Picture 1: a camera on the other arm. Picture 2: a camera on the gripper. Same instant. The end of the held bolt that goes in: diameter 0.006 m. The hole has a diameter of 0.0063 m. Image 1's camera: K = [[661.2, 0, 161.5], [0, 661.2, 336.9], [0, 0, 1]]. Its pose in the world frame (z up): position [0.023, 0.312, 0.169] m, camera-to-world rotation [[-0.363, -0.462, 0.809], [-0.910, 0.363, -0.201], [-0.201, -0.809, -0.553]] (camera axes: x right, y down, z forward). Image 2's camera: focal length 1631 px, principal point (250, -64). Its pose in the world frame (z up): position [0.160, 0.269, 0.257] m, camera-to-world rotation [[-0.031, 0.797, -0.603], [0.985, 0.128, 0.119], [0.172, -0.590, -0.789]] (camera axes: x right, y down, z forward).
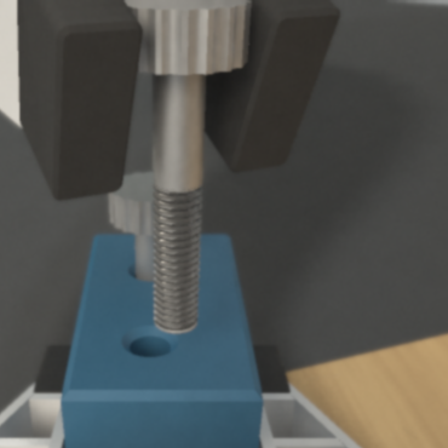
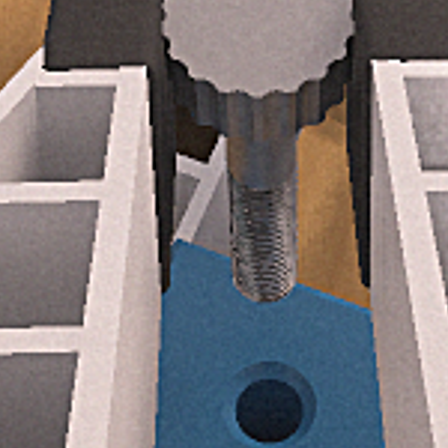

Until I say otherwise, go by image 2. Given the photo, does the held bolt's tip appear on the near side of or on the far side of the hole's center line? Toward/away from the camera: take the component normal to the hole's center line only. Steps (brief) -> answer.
Image 2: tip at (264, 275), hole at (269, 405)
Image 1: tip at (175, 322), hole at (150, 340)
Let g be the gap along the axis, d the offset away from image 2's camera, and s the offset to the right in image 2
s ≈ -0.1 mm
In image 2 it looks 11.4 mm out along the axis: 0.41 g + 0.91 d = 11.4
In image 1 it looks 2.4 mm out along the axis: 0.83 g - 0.51 d - 0.22 s = 2.4
Solving: g = 8.3 mm, d = 8.8 mm
Final answer: far side
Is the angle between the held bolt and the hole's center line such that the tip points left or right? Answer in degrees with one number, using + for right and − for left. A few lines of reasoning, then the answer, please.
Tip at (264, 275)
30 mm back along its center line: (259, 84)
If it were straight, that would be at (259, 84)
The difference has a component of 0.0 px right
At about 12.99 px/mm, that's 0.0 / 12.99 = 0.0 mm
Its tail end leans asin(0.0 / 30) = 0° that way
Final answer: 0
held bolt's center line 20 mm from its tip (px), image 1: (177, 178)
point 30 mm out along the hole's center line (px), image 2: (264, 238)
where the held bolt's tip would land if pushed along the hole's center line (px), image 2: (266, 317)
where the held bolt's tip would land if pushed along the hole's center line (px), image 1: (175, 372)
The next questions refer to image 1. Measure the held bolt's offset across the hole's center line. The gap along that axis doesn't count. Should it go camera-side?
No.
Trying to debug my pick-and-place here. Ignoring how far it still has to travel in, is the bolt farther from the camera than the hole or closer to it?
Closer
